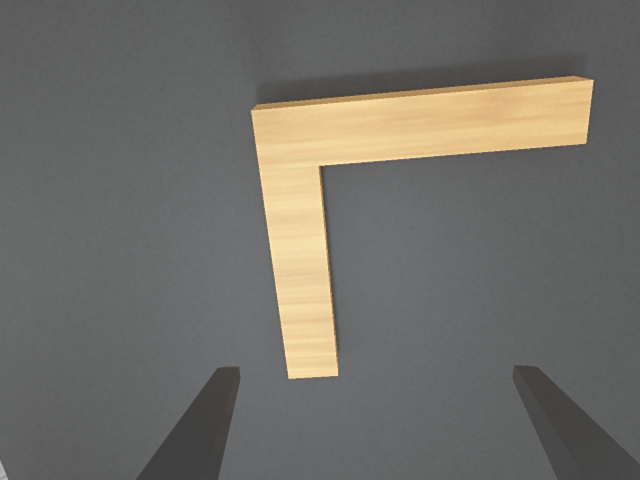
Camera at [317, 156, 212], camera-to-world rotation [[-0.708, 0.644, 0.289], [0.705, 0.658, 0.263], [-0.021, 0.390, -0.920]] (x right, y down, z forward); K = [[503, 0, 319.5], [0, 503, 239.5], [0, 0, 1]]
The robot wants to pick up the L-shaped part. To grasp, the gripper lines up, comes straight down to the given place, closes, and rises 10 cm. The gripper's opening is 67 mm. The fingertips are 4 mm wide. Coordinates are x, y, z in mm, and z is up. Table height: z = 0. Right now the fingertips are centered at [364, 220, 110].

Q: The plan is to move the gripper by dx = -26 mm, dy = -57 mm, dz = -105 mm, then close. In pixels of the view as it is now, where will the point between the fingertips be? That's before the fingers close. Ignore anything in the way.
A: [305, 80]

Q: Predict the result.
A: The fingers miss it, and close on air.

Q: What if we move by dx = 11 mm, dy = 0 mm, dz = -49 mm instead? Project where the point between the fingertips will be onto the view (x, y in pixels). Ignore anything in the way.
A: [340, 298]

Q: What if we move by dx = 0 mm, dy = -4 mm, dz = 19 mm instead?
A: [369, 417]
